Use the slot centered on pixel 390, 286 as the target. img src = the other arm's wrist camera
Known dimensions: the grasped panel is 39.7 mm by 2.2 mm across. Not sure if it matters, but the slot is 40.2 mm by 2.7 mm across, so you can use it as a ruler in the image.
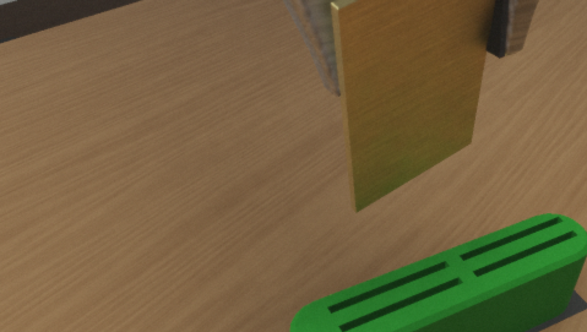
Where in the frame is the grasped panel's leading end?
(413, 174)
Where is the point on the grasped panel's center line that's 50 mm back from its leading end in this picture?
(421, 7)
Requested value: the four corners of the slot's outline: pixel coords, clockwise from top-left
(327, 307), (445, 260), (450, 266), (330, 313)
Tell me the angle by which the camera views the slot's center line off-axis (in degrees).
41°
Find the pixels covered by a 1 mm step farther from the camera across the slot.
2.5
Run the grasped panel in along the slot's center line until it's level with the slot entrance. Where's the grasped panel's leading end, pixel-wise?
(408, 257)
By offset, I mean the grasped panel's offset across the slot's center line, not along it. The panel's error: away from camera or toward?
Away from the camera.
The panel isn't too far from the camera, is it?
Yes, it is.
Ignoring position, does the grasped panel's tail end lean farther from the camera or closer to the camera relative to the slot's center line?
closer
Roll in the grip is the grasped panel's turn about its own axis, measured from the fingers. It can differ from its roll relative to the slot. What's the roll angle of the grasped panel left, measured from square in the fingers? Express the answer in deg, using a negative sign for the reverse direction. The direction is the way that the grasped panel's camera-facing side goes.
-10
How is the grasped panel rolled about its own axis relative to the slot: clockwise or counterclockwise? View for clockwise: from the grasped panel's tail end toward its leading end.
counterclockwise
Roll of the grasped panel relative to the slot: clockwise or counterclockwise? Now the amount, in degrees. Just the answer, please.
counterclockwise, 9°
